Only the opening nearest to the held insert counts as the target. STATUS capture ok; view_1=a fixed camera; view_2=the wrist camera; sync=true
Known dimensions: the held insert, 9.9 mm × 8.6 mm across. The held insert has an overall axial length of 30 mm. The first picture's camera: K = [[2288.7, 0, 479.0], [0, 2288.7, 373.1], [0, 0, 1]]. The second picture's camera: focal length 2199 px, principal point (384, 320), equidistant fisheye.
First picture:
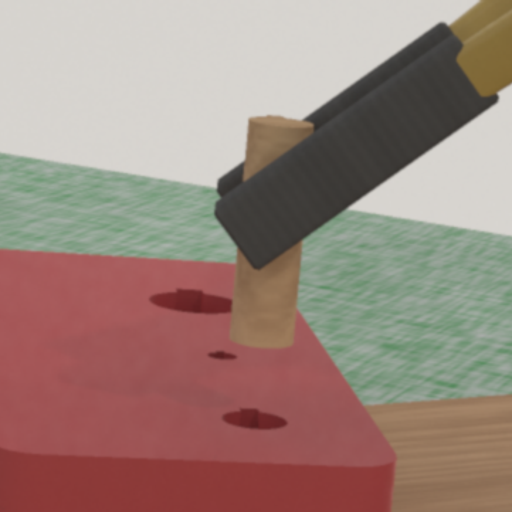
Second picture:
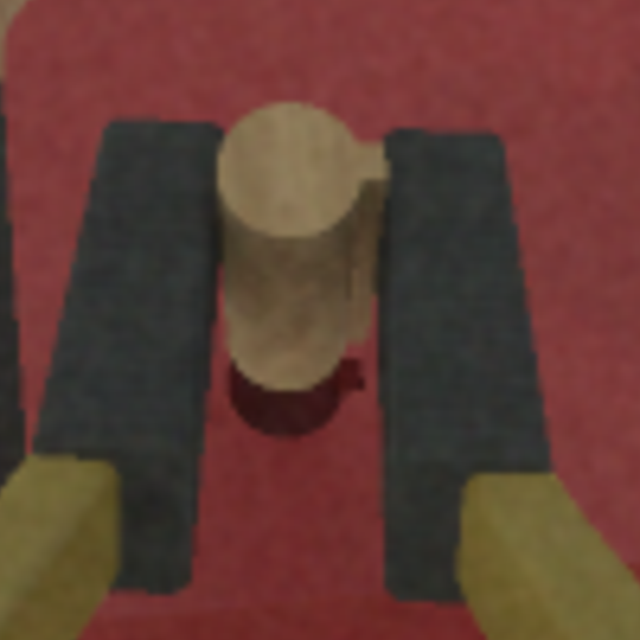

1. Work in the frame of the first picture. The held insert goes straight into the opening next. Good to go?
Yes. It's lined up and straight, so push it straight in.
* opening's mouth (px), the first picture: (254, 420)
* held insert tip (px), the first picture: (261, 340)
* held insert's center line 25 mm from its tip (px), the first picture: (278, 156)
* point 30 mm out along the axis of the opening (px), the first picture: (274, 202)
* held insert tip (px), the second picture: (287, 333)
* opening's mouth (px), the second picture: (285, 381)
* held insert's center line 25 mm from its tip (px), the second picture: (289, 199)
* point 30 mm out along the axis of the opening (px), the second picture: (287, 237)
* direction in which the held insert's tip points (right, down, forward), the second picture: [-0.05, 0.33, 0.94]
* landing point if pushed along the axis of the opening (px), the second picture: (286, 381)
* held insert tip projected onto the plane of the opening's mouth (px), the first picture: (254, 420)
